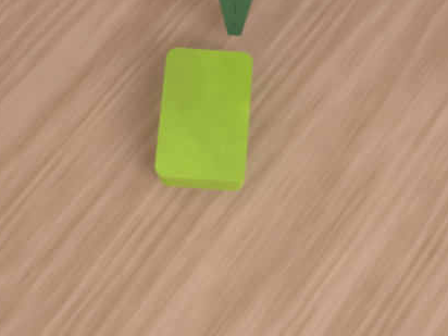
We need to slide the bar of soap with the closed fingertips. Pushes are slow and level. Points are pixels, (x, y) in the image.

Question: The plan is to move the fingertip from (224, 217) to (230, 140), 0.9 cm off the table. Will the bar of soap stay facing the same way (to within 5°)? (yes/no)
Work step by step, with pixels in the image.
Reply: In the image, it goes mostly up.
The center of mass is at (205, 119).
The push's line passes right of the center of mass.
Pushing up, right of the center of mass, turns it counterclockwise.
Answer: no
